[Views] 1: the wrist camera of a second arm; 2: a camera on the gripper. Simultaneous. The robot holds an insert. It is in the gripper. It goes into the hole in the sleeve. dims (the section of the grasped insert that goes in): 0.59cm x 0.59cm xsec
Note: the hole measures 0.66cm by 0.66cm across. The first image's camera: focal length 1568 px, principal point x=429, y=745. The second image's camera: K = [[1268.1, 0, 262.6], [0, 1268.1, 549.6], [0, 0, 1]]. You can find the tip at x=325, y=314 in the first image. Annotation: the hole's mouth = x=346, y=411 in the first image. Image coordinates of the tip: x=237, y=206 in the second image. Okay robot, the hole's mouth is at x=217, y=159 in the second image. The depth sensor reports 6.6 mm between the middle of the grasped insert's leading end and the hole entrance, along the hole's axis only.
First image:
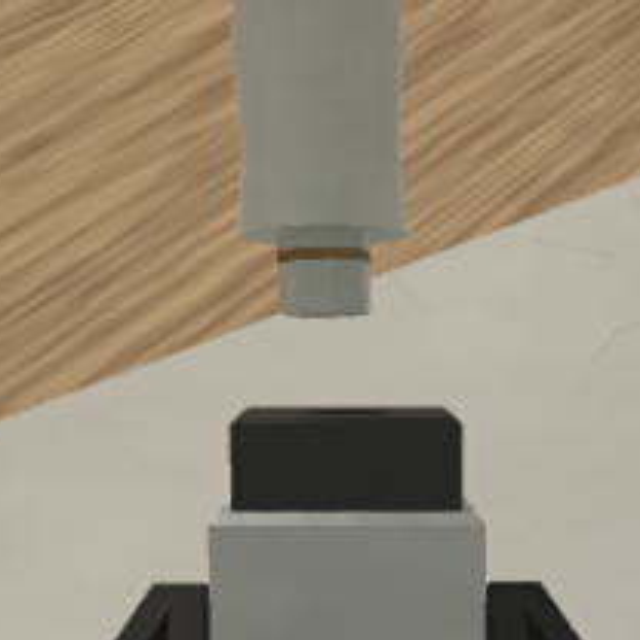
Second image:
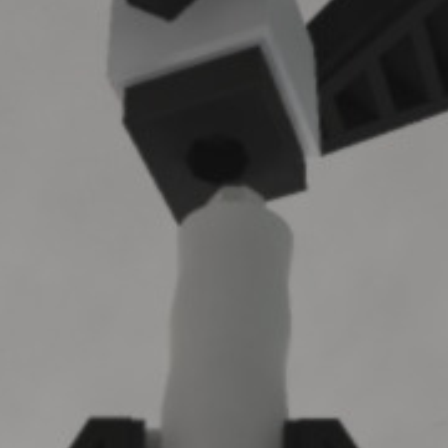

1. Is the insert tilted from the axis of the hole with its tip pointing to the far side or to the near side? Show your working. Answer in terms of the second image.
If it were straight, the insert would be seen about 42° from end-on
It's seen about 44° from end-on
Its rear end leans 44 - 42 = 2° to the far side, so its tip points to the near side
So: Near side
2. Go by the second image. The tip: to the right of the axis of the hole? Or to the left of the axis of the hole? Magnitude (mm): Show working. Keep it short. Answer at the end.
Tip at x=237, y=206, hole at x=217, y=159
Gap along the axis ≈ 6.6 mm
Pushed straight in, it lands at x=236, y=164
Its miss has a component of 19.4 px right
Scale that way ≈ 9.14 px/mm
Offset = 19.4 / 9.14 = 2.1 mm
So: 2.1 mm right
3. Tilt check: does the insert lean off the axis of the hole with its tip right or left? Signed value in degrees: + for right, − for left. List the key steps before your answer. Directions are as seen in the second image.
Tip at x=237, y=206
30 mm back along its center line: x=223, y=434
If it were straight, that would be at x=240, y=427
The difference has a component of 17.4 px left
At about 10.59 px/mm, that's 17.4 / 10.59 = 1.6 mm
Its rear end leans asin(1.6 / 30) = 3° that way, so its tip points right
So: +3
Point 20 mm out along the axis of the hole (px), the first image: x=343, y=110
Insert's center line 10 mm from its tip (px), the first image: x=320, y=162
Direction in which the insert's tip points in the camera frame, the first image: [0.02, 0.98, 0.20]
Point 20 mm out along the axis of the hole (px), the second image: x=217, y=293
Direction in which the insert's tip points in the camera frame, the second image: [0.03, -0.86, 0.51]
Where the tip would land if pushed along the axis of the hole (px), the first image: x=327, y=413
